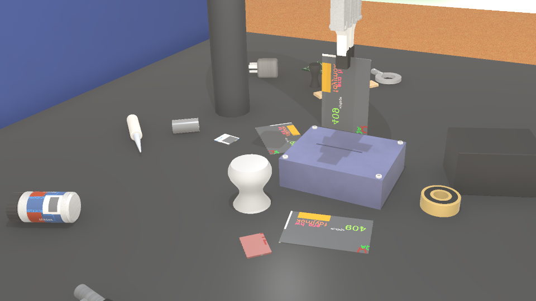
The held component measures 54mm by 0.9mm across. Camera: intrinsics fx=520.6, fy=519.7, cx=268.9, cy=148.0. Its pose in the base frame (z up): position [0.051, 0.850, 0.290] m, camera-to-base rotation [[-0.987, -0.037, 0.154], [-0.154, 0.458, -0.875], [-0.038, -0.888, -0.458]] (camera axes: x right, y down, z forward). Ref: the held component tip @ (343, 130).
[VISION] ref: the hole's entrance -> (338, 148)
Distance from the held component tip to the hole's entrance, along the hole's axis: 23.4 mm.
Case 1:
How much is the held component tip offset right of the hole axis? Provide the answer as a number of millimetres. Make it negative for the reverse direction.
5.0
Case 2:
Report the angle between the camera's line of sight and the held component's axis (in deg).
65°
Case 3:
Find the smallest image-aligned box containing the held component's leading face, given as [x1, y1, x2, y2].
[322, 126, 365, 134]
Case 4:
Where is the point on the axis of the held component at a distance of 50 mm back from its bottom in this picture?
(345, 88)
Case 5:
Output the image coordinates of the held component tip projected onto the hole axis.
(339, 129)
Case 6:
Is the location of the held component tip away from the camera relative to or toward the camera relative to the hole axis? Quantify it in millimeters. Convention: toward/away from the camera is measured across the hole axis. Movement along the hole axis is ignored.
Unclear from this view: probably between 11.0 mm toward and 0.0 mm. A closer look or another angle would help.
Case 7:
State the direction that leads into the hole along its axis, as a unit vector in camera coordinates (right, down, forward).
[0.04, 0.89, 0.46]
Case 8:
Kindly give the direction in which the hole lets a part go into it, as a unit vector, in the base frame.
[0.00, 0.00, -1.00]
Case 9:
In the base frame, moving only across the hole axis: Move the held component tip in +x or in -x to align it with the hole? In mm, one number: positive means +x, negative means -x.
5.1
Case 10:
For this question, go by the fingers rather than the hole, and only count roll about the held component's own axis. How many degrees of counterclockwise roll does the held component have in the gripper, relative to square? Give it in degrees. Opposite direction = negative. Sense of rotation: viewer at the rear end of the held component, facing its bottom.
-2
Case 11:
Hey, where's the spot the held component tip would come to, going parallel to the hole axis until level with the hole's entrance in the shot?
(343, 149)
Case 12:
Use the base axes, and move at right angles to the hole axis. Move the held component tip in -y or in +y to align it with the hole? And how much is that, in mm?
Hard to tell from this view: somewhere between 11.0 mm -y and 0.0 mm. A closer look or another angle would help.
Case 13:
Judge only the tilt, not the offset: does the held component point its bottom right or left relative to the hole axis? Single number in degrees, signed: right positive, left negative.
0
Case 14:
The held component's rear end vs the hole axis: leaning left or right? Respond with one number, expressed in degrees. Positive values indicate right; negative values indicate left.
0
